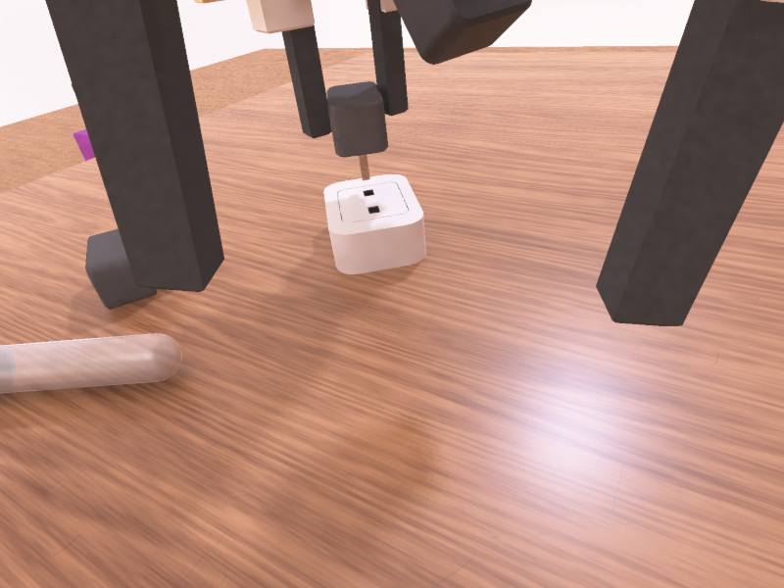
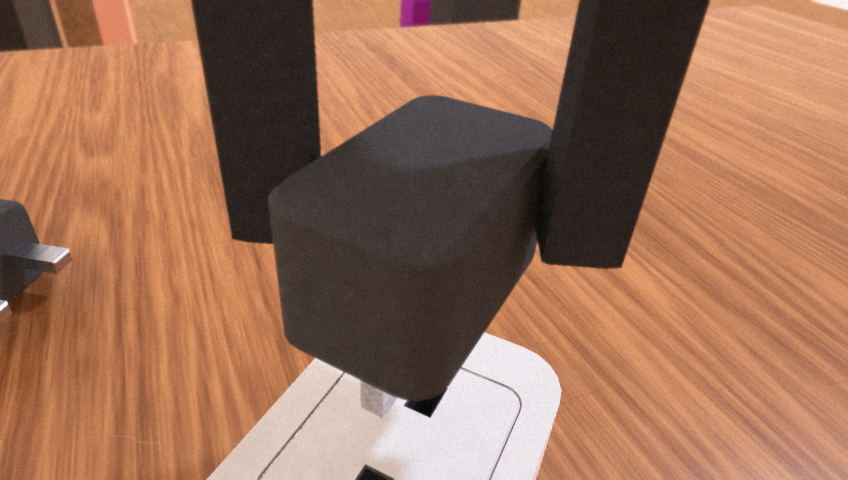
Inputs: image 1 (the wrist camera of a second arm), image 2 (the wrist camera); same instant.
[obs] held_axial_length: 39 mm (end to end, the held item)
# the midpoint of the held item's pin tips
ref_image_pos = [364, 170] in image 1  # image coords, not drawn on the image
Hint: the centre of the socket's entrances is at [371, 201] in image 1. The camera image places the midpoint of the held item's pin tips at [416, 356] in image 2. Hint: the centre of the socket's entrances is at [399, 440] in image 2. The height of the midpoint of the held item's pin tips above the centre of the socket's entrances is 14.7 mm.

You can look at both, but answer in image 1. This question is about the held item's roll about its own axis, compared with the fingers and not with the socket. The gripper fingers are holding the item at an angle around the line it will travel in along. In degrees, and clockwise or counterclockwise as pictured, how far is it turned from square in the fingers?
26 degrees, clockwise
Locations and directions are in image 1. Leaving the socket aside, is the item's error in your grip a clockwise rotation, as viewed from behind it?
Yes
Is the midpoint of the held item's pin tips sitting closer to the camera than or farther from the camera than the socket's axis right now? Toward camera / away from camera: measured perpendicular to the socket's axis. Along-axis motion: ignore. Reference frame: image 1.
farther
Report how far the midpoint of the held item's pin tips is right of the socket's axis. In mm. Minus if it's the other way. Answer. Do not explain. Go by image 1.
-1.3
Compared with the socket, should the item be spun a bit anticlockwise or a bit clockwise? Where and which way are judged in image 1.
anticlockwise
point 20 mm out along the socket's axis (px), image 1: [366, 164]
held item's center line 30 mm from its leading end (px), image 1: [356, 111]
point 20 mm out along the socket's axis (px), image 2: [403, 362]
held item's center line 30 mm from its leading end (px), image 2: [426, 210]
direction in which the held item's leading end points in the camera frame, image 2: [-0.05, 0.81, 0.58]
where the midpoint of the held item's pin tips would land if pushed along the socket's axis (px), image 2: [412, 411]
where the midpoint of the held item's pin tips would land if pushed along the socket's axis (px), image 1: [368, 196]
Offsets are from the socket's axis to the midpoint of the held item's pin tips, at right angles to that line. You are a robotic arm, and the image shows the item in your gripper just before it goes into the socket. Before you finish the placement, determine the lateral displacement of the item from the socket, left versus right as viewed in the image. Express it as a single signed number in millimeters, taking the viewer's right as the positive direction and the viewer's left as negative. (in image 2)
+2.0 mm
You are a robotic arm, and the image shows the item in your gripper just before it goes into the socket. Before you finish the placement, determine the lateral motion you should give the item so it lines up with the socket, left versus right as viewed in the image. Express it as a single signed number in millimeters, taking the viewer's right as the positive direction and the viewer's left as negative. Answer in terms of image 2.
-2.0 mm
